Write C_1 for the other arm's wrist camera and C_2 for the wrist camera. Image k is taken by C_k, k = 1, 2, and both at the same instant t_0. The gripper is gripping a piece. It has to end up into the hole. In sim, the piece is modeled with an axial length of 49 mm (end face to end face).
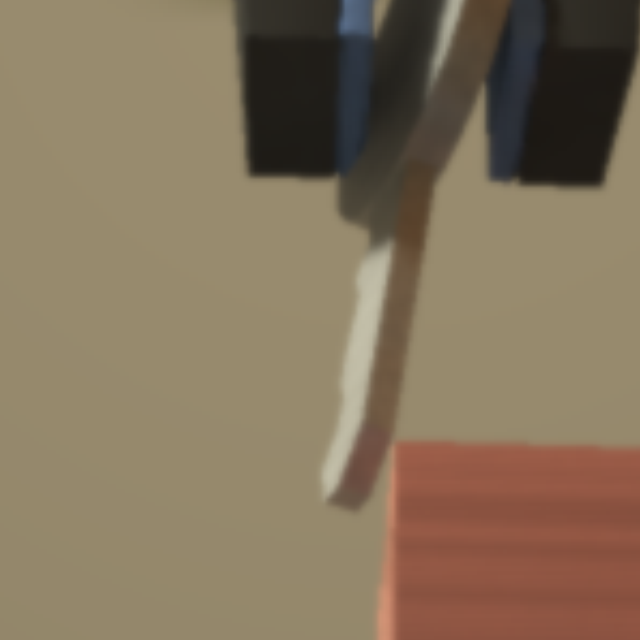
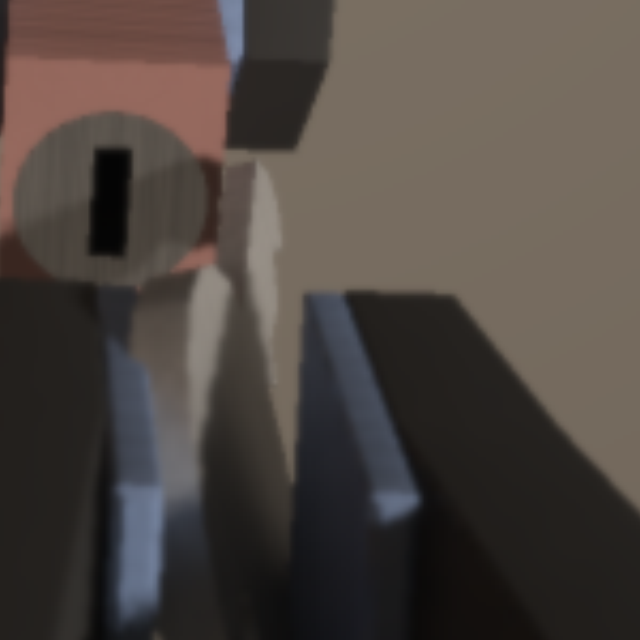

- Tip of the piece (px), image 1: [347, 499]
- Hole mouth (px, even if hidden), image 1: [512, 535]
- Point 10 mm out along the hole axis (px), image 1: [507, 392]
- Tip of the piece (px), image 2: [258, 192]
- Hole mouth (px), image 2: [110, 202]
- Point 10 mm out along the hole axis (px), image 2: [114, 280]
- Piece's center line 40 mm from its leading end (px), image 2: [222, 579]
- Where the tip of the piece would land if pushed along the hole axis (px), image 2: [256, 184]
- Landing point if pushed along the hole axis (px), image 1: [347, 516]
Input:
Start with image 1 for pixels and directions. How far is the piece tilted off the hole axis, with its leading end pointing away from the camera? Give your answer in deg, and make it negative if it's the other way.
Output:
-0.5
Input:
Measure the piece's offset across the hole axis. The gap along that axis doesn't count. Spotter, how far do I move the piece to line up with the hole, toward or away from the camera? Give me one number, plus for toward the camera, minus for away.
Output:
-2.4 mm
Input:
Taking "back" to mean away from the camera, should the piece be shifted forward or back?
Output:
back
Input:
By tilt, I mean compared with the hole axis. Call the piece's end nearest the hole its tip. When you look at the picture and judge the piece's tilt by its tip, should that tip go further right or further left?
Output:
The tip should go further right.
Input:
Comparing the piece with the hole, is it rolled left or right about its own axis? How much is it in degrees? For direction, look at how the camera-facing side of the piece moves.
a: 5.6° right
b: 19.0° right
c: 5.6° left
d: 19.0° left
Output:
b
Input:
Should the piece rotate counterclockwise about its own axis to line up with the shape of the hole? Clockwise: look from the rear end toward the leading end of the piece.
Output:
No
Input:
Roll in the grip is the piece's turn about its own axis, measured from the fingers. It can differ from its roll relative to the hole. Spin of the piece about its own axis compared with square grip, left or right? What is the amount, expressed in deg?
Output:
Right, 19.0°
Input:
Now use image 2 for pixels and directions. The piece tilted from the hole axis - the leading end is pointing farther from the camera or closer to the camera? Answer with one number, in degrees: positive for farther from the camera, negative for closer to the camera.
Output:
1.4
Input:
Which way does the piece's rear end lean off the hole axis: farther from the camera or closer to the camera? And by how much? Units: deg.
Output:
Closer, 1.4°
